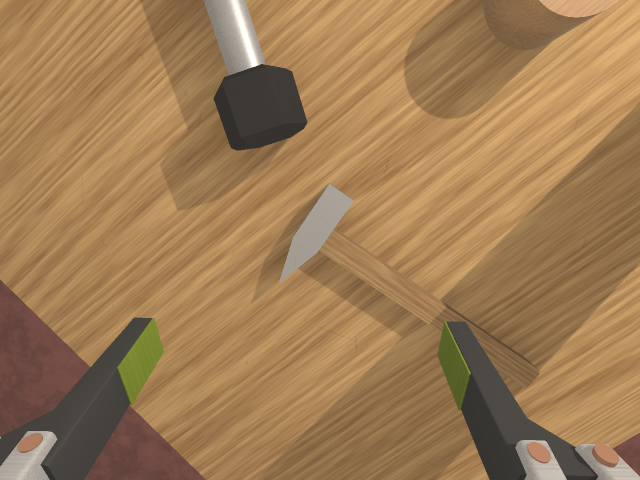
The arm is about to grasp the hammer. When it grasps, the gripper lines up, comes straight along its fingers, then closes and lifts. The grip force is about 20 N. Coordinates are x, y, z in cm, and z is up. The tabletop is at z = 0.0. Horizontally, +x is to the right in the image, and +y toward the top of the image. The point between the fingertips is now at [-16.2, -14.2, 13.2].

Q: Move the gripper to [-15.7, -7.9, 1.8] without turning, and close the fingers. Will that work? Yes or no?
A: No
